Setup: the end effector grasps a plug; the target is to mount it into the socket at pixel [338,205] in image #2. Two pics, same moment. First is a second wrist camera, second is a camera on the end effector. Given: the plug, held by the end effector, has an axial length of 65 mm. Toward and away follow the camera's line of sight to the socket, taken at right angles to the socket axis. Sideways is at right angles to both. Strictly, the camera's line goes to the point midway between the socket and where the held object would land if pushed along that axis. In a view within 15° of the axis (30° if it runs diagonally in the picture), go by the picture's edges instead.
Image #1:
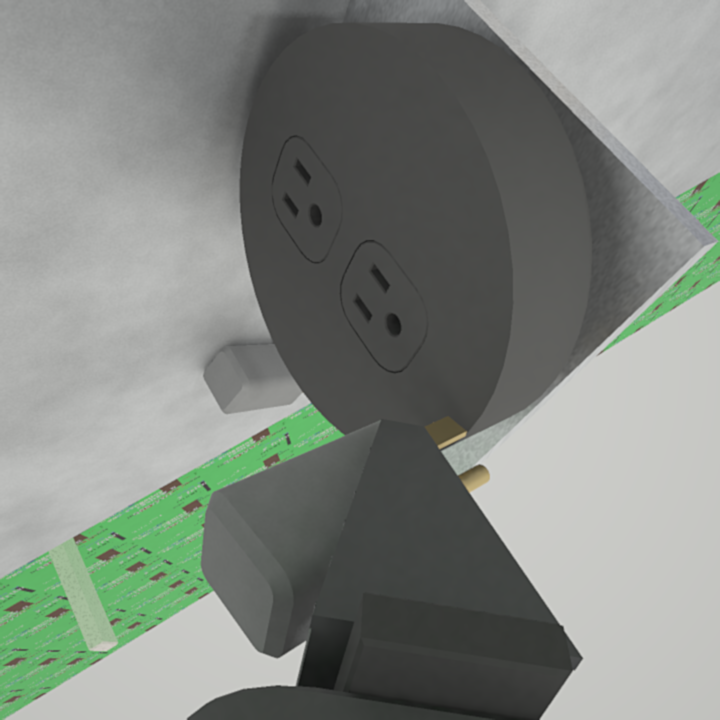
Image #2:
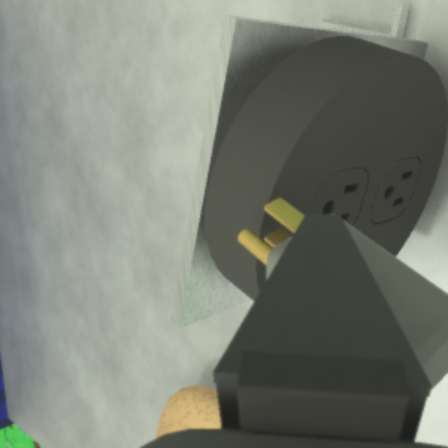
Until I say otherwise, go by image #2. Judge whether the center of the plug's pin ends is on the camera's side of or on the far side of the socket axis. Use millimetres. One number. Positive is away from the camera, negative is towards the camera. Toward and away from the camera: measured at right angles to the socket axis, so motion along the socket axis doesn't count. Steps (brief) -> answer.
Image #2: tip at (258, 225), socket at (338, 205)
Image #1: tip at (465, 457), socket at (380, 308)
Let g be the gap along the axis, d the offset away from image #2's camera, and s the offset downward in image #2
s ≈ 19.8 mm
In image #2 it looks -18.1 mm out along the axis: 0.87 g + 0.5 d - 0.03 s = -18.1
In image #1 it looks 40.6 mm across the axis (down is positive): -1.0 d + 0.01 s = 40.6
Solving: g = 3.1 mm, d = -40.4 mm
=> -40.4
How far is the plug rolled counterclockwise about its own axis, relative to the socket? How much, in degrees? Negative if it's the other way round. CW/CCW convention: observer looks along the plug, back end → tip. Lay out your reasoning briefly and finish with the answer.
Across its tip, its midline runs from (237, 238) to (278, 214)
Matched to the socket, that would run from (237, 230) to (277, 221)
So it's rolled about 19° counterclockwise
=> 19
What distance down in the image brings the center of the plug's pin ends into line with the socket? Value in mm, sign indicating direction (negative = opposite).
-19.8
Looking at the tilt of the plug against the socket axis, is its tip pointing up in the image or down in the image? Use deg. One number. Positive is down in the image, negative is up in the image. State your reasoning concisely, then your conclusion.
Tip at (258, 225)
50 mm back along its center line: (385, 329)
If it were straight, that would be at (391, 317)
The difference has a component of 13.7 px down in the image
At about 4.04 px/mm, that's 13.7 / 4.04 = 3.4 mm
Its back end leans asin(3.4 / 50) = 4° that way, so its tip points up in the image
=> -4
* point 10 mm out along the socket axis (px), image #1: (351, 317)
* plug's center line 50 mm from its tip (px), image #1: (300, 544)
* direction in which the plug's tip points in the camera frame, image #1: [0.75, -0.25, 0.62]
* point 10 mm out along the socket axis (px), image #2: (359, 217)
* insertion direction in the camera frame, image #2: [-0.71, -0.39, 0.59]
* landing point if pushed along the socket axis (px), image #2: (251, 221)
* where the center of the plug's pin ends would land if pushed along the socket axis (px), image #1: (474, 453)
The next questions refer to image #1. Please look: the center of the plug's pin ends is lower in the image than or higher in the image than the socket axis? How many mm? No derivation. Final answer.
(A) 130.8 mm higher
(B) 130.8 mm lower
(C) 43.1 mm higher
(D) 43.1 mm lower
D
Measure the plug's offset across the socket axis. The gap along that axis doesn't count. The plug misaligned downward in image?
Yes
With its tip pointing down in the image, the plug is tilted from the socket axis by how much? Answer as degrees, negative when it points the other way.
0
